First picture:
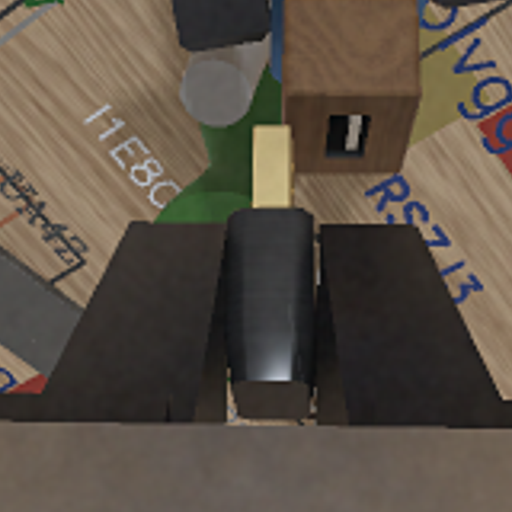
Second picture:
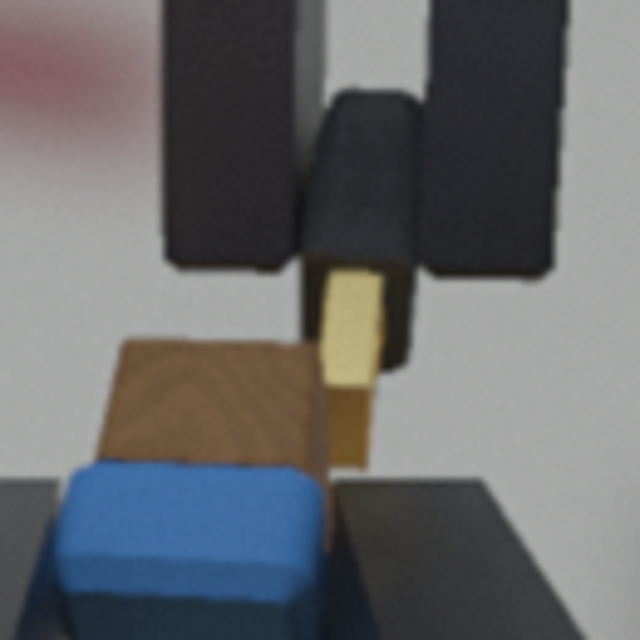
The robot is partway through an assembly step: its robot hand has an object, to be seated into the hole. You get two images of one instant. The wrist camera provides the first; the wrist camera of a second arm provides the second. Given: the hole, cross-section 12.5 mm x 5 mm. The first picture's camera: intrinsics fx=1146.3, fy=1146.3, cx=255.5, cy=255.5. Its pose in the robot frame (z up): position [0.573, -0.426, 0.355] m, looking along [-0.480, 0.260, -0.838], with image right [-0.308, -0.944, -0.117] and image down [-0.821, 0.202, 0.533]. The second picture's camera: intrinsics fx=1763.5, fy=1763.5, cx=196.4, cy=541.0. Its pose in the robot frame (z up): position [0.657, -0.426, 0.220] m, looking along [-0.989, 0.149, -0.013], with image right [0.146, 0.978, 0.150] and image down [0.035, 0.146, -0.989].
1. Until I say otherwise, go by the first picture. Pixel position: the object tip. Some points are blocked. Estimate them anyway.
(274, 150)
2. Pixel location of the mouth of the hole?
(346, 137)
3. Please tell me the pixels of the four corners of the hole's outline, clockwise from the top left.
(329, 115), (371, 115), (363, 158), (324, 158)
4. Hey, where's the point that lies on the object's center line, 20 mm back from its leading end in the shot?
(272, 298)
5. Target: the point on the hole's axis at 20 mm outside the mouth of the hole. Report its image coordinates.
(349, 291)
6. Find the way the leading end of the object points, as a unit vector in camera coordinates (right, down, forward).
[0.02, -0.90, 0.43]
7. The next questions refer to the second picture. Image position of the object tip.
(342, 430)
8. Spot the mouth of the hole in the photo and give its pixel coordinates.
(232, 437)
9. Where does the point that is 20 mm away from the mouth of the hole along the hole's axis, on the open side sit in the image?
(260, 271)
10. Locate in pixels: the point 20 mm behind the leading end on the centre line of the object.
(363, 247)
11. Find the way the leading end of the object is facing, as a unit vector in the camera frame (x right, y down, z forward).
[-0.13, 0.84, -0.52]
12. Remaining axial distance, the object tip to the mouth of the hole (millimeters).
1.6 mm
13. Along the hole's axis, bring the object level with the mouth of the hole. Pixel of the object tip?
(341, 444)
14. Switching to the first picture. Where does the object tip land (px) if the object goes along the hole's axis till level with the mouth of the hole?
(274, 138)
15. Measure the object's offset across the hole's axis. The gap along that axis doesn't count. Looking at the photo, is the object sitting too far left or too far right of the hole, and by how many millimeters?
Too far left, 9.0 mm
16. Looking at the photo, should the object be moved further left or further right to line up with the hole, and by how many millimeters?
Further right, 9.0 mm
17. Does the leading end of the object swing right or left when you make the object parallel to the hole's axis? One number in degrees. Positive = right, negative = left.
0
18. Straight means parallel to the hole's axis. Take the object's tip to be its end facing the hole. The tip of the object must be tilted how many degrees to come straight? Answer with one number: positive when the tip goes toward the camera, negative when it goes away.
+6°
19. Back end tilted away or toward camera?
toward
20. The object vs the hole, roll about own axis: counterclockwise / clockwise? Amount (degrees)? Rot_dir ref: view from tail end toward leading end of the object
Counterclockwise, 3°
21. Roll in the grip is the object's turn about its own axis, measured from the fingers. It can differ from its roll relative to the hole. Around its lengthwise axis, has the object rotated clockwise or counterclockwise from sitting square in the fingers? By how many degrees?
Counterclockwise, 3°
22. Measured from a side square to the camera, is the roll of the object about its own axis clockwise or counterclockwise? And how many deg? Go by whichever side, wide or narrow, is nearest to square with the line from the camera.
Counterclockwise, 3°
